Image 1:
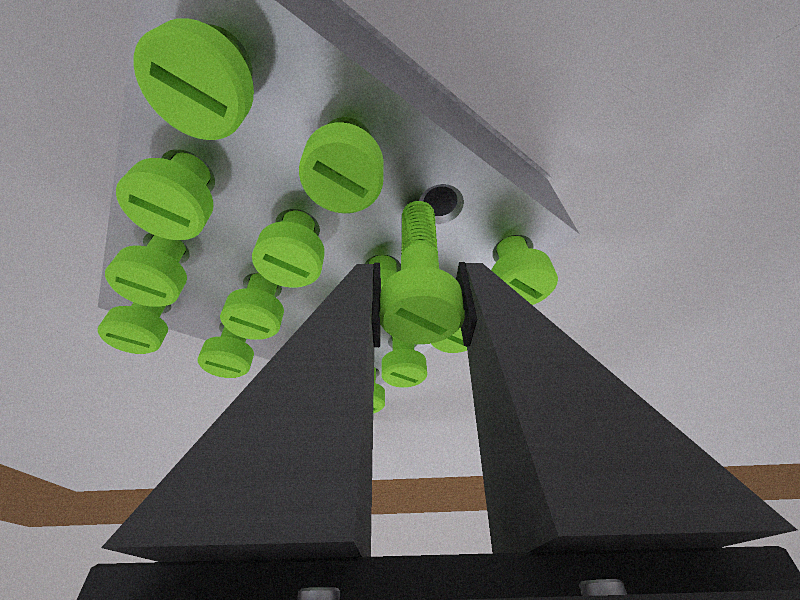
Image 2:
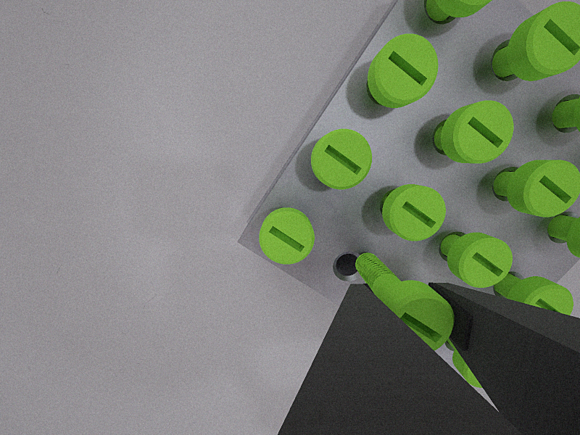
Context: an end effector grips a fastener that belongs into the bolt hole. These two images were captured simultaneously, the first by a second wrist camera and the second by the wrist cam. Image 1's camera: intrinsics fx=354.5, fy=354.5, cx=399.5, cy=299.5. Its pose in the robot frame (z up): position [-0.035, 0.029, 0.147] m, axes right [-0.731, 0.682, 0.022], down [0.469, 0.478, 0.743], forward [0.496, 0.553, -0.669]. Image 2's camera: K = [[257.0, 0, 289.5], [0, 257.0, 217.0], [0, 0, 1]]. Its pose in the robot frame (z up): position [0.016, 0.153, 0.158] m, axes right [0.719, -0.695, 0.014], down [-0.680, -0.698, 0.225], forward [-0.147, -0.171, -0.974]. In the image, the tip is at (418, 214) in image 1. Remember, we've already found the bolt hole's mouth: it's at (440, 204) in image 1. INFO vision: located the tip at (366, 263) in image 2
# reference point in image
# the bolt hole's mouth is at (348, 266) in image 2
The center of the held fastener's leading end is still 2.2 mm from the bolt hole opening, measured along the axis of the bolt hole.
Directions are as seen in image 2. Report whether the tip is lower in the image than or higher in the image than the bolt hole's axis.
Higher

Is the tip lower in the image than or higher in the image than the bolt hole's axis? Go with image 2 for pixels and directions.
Higher

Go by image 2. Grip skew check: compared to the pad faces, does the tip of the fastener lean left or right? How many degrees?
Left, 2°

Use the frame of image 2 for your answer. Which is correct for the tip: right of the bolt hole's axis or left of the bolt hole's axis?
Right

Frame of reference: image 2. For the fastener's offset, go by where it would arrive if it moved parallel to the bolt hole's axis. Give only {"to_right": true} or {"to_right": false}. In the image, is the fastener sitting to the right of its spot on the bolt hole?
{"to_right": true}

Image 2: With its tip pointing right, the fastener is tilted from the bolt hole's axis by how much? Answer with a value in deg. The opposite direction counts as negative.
-2

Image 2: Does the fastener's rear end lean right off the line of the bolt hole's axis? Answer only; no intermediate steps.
Yes

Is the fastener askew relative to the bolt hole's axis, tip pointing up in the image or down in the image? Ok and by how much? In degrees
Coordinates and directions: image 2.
0°

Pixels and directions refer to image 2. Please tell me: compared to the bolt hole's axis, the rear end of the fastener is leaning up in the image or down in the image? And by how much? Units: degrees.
0°
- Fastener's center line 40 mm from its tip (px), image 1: (420, 296)
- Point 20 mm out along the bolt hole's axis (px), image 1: (447, 240)
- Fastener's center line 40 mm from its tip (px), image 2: (406, 310)
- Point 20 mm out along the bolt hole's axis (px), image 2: (359, 285)
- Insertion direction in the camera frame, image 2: [-0.01, -0.23, 0.97]
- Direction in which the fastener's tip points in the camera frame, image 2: [-0.05, -0.23, 0.97]
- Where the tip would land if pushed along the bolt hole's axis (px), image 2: (365, 261)
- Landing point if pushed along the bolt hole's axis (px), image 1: (417, 211)
